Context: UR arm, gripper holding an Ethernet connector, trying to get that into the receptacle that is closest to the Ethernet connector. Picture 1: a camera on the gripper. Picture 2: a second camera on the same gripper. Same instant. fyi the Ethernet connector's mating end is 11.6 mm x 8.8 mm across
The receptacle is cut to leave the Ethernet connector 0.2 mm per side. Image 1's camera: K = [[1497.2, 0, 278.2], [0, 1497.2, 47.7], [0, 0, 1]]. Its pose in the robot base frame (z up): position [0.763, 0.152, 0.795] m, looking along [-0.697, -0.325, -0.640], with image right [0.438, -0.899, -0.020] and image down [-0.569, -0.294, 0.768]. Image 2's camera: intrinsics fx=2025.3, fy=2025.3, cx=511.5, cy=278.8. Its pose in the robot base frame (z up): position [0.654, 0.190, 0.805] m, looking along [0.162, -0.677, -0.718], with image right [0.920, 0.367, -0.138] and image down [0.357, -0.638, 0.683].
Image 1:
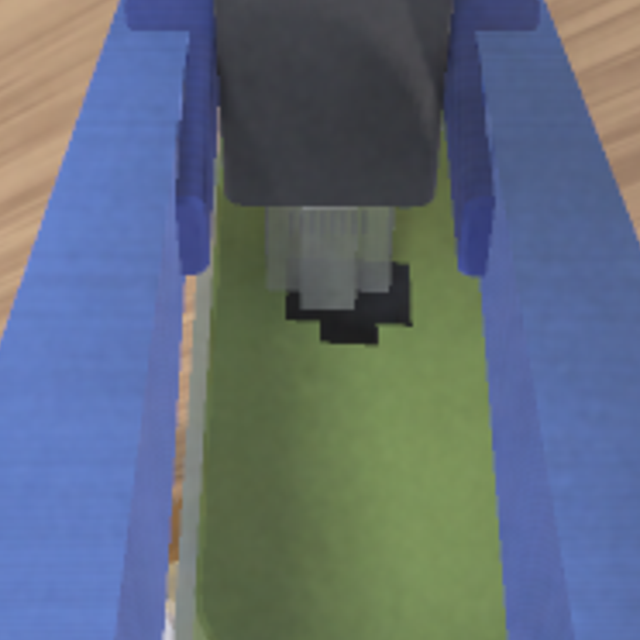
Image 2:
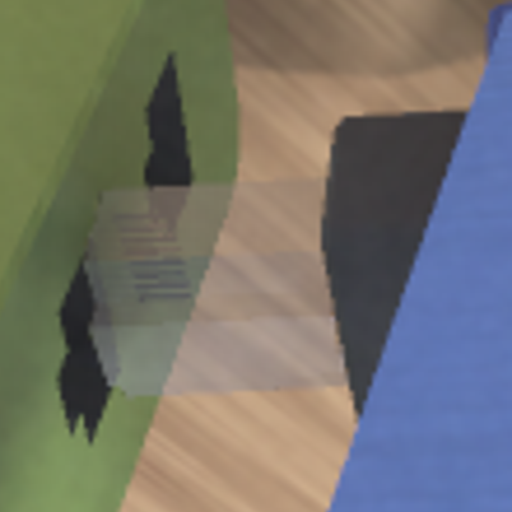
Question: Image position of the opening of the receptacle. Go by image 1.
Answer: (348, 291)
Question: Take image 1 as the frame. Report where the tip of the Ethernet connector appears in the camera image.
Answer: (327, 265)
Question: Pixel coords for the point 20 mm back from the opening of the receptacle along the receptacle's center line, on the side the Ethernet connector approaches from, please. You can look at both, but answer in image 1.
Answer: (371, 171)
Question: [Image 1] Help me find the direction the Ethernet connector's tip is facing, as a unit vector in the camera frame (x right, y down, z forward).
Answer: [0.01, 0.73, 0.68]
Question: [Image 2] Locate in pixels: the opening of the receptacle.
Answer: (90, 342)
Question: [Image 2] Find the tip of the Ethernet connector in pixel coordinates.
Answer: (110, 295)
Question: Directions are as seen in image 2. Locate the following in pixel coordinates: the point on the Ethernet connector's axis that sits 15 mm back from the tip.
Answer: (348, 282)
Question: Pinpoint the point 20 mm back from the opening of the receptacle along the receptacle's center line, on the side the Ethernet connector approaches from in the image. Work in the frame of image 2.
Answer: (406, 371)
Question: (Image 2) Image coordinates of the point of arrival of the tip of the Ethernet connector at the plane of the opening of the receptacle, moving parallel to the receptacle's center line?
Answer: (95, 293)
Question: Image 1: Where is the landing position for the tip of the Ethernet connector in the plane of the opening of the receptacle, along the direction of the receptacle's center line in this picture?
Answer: (326, 270)
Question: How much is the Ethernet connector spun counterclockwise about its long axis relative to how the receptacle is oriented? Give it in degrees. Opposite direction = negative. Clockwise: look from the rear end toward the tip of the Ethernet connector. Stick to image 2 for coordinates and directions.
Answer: 0
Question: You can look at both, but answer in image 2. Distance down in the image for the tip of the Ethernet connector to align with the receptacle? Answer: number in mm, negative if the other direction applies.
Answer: 3.0
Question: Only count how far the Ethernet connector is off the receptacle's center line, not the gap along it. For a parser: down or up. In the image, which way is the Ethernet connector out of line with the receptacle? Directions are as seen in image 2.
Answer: up
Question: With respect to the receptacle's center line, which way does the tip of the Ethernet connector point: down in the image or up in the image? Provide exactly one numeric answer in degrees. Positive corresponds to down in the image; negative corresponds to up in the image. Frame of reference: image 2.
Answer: 8
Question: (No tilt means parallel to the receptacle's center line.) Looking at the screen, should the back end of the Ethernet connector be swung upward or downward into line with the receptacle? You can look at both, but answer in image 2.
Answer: downward
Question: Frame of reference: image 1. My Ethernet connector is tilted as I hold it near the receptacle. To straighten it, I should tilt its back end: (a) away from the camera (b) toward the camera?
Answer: b
